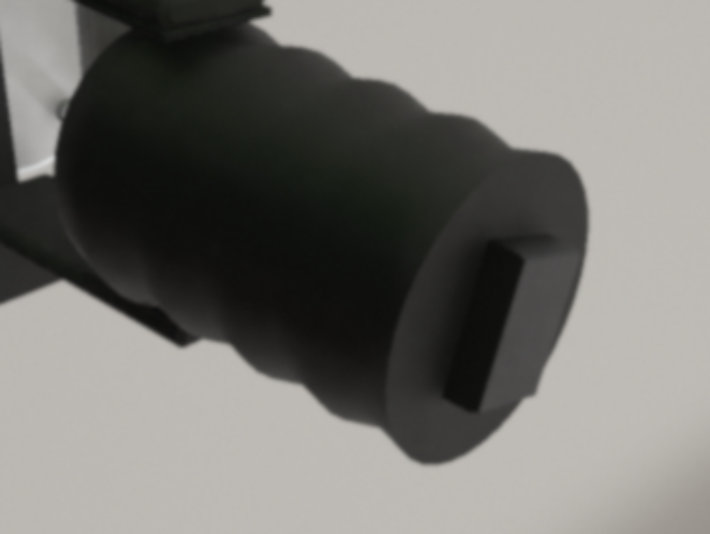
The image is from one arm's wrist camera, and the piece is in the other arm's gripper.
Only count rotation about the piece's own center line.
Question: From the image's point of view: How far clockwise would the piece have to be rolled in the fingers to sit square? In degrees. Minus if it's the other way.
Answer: -16.6
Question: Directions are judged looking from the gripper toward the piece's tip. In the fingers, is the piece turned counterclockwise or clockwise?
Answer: Counterclockwise
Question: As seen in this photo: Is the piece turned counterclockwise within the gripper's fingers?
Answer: No
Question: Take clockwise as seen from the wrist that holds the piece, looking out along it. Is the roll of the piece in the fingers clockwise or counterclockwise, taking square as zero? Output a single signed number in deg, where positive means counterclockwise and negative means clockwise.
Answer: +16.6
